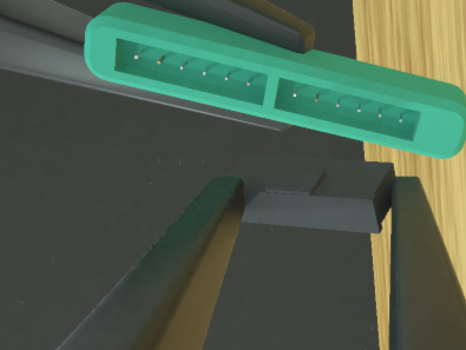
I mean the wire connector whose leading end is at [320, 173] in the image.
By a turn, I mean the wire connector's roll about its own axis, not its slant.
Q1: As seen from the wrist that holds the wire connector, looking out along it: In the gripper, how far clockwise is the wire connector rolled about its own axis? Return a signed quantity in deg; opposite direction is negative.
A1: -9
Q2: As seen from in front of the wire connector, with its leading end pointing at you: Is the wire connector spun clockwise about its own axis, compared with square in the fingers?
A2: Yes
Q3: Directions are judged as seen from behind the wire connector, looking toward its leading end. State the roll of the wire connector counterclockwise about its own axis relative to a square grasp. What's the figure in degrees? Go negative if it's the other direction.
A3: 9
